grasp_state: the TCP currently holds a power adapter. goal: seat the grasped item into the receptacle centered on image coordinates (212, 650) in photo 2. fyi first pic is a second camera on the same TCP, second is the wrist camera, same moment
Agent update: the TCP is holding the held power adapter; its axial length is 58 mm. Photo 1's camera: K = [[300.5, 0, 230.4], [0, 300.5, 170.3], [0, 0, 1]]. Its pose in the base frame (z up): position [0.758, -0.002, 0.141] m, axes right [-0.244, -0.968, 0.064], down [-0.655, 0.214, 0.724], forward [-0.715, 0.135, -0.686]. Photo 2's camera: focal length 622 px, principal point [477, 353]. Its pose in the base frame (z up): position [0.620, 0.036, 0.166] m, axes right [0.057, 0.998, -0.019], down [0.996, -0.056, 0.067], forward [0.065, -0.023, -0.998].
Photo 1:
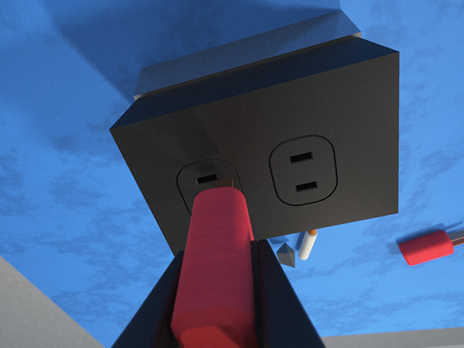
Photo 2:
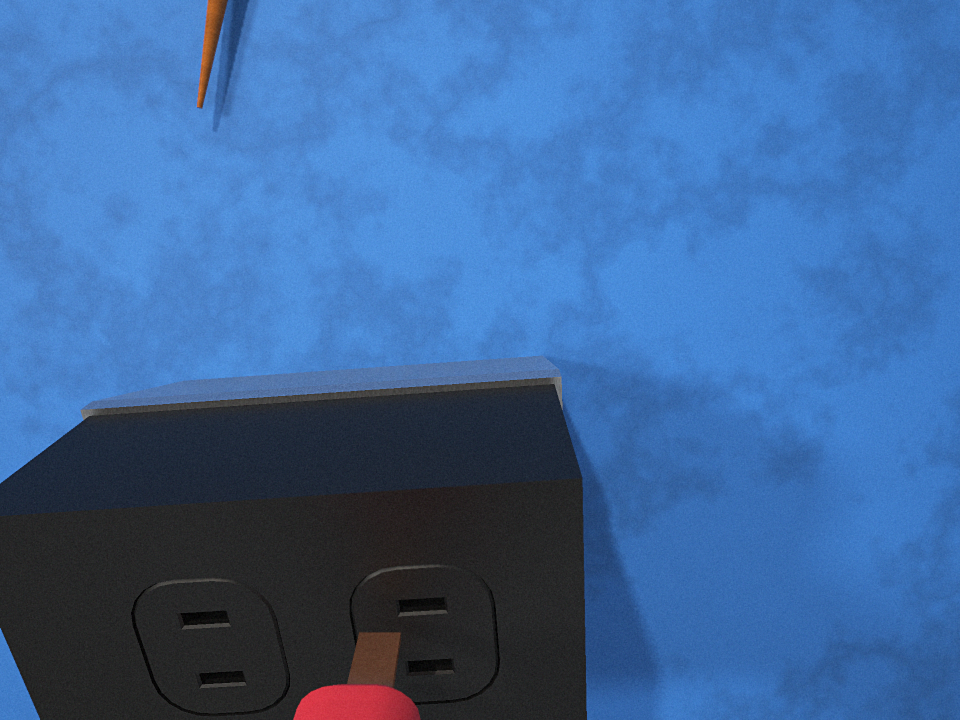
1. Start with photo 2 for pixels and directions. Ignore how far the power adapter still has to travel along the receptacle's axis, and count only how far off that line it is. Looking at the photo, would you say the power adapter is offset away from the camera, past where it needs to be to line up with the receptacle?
No

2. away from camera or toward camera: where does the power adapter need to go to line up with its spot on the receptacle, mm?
away from camera, 11.0 mm

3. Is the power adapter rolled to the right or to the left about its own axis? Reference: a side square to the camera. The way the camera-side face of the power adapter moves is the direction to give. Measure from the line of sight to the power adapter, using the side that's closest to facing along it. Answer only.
left

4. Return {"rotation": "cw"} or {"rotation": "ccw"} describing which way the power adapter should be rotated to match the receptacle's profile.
{"rotation": "ccw"}

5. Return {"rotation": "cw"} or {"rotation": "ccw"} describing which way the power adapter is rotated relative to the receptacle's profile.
{"rotation": "cw"}

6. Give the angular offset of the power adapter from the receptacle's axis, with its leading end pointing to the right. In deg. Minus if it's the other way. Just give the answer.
0
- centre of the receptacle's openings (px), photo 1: [303, 172]
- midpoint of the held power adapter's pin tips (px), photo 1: [227, 195]
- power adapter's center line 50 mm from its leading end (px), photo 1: [223, 328]
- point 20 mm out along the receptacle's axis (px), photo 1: [316, 206]
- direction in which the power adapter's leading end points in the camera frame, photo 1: [0.01, -0.52, 0.85]
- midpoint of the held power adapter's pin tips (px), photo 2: [382, 666]
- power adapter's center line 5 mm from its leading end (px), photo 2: [377, 693]
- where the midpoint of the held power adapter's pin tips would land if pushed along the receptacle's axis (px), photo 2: [386, 643]
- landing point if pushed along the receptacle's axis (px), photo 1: [227, 188]
